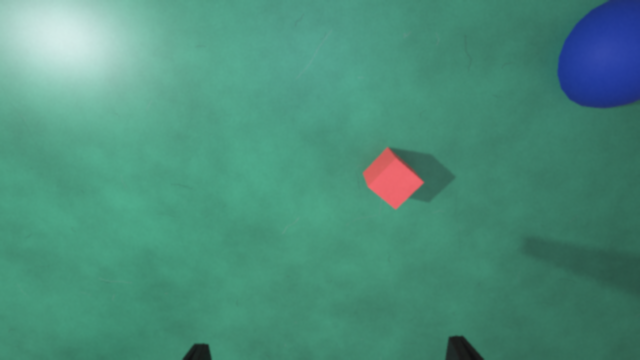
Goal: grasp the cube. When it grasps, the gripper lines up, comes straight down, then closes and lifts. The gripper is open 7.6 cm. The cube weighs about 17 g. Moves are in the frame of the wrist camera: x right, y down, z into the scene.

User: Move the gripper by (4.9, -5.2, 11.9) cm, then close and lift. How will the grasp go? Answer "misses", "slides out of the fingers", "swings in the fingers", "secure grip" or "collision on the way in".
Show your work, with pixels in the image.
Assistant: Open fingertips: (339, 187) and (447, 183)
Their height above the table: 1.8 cm
Way in: clear.
The fingers overlap it by 0.9 cm from their tips.
Width at the pads: 3.6 cm
Once gripped, the pads press on it about 15° from head-on.
Weight: about 17 g
Center of mass: (391, 177), 0.4 cm horizontally from the middle of where it's gripped
The pads can hold that.
Answer: secure grip
